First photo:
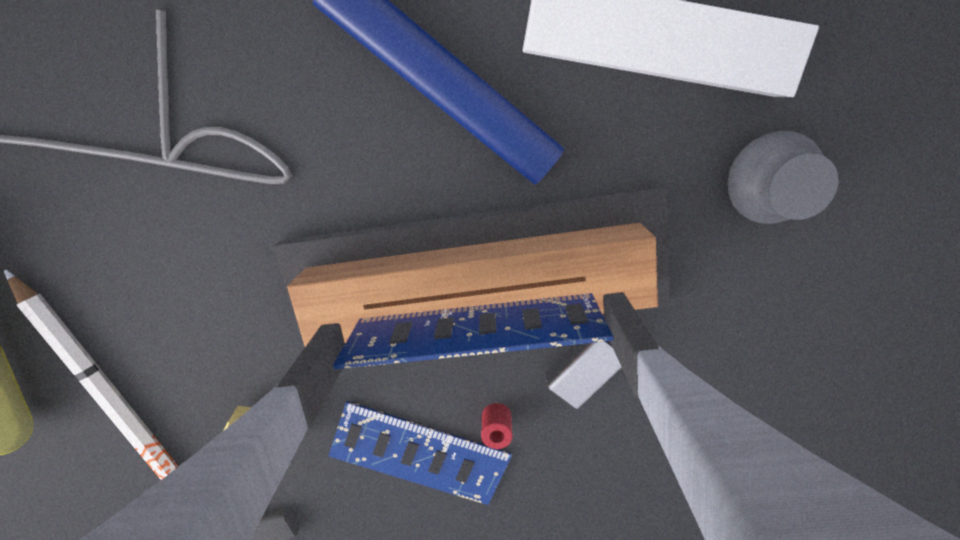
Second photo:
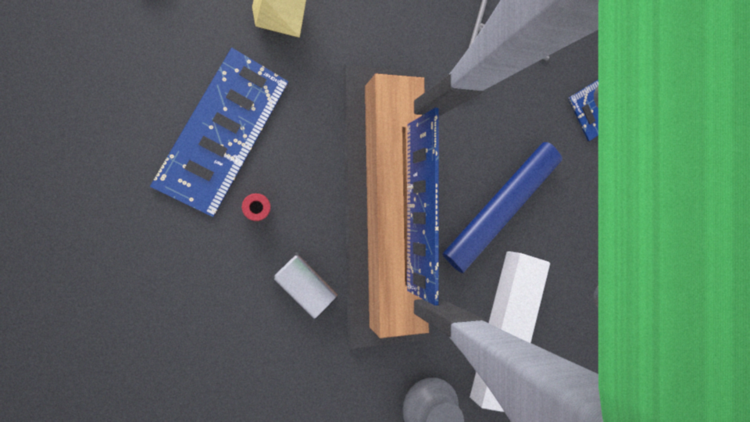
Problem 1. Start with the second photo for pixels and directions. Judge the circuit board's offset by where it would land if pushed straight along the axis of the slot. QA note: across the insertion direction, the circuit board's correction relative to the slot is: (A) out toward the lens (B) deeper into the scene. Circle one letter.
B

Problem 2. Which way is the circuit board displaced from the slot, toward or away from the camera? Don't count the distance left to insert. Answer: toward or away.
toward
